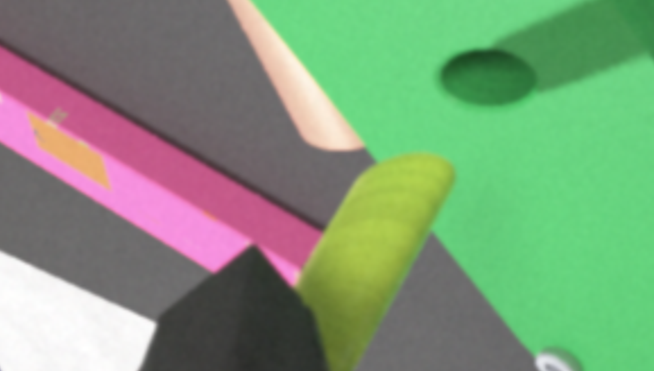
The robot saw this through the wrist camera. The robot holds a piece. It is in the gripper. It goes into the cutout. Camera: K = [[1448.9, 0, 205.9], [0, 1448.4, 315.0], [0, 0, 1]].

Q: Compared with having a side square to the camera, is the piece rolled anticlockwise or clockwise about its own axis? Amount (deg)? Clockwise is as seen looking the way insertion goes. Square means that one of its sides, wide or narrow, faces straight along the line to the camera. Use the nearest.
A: Clockwise, 25 deg
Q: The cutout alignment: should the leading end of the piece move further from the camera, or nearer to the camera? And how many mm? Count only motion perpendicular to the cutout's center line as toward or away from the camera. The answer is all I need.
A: Nearer, 0.7 mm
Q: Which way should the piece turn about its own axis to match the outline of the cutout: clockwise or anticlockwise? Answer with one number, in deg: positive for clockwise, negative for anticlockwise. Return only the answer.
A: 5
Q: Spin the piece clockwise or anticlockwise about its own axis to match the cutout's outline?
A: Clockwise
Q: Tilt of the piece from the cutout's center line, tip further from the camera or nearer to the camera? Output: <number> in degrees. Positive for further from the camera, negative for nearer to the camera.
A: 15
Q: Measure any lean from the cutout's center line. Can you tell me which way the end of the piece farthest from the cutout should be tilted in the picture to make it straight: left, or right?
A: Left
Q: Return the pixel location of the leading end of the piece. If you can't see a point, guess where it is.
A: (403, 185)
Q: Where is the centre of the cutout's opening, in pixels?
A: (484, 81)
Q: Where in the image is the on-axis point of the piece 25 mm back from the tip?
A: (320, 329)
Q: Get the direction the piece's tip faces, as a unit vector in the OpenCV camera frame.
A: [0.44, -0.68, 0.58]
